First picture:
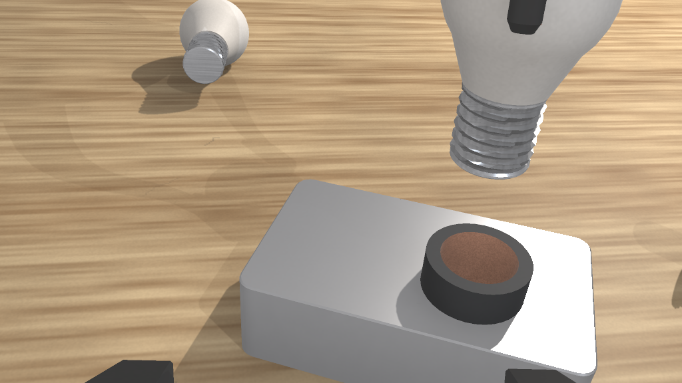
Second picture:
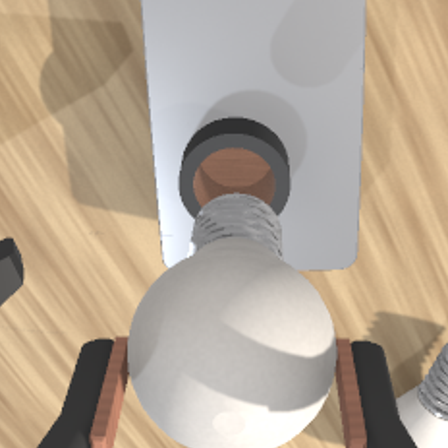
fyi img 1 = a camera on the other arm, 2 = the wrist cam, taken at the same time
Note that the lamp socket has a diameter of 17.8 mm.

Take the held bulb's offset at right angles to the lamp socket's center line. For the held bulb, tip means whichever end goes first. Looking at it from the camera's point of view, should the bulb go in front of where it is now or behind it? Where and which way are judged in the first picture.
front
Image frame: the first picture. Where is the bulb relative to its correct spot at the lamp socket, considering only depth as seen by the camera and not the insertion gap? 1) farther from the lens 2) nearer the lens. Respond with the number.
1
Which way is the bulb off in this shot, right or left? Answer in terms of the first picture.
It's off to the left.
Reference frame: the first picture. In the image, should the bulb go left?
No
